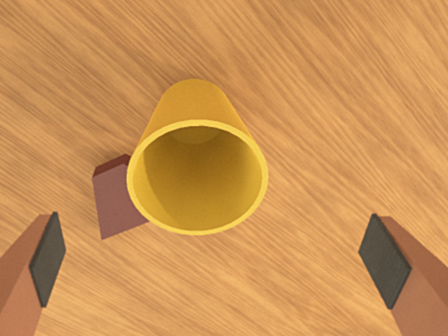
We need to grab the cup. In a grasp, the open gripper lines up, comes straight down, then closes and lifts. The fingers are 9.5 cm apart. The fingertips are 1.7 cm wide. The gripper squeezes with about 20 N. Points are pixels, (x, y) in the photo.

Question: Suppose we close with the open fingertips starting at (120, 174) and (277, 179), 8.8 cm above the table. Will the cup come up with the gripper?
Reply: Yes
